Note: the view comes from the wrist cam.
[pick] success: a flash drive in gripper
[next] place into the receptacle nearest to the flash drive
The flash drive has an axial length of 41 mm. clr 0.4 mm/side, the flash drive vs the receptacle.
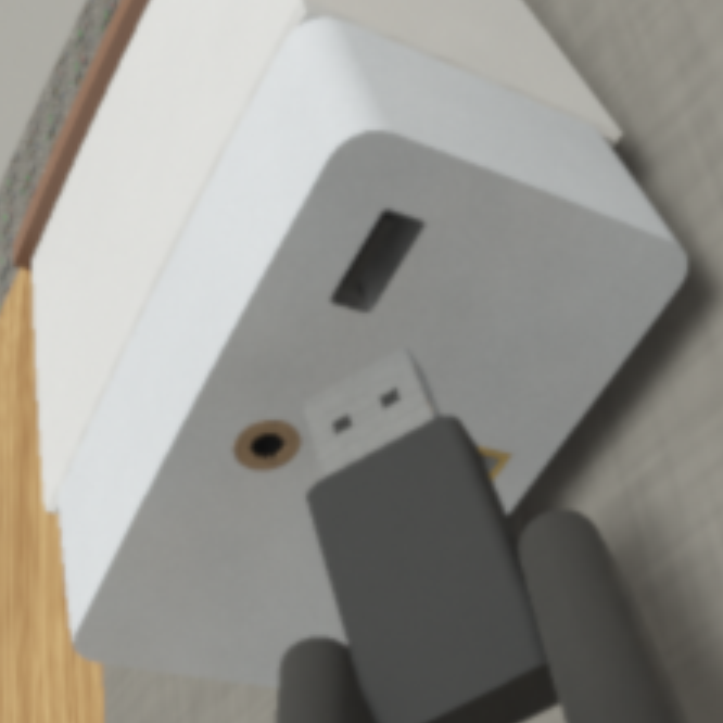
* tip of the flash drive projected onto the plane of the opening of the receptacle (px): (337, 311)
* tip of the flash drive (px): (363, 387)
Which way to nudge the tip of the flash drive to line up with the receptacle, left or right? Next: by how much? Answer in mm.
right, 6 mm
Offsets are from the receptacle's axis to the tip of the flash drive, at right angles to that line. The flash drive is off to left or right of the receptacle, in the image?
Left
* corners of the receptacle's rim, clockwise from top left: (384, 207), (427, 222), (369, 314), (327, 302)
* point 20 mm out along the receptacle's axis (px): (425, 385)
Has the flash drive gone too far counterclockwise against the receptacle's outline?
No
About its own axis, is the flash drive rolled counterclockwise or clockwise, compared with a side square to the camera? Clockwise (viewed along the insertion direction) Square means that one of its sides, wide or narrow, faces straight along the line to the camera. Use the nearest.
counterclockwise
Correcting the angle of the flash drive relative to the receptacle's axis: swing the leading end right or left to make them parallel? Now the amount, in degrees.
0 deg
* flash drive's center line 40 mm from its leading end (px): (477, 710)
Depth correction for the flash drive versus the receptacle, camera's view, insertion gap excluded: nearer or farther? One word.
nearer
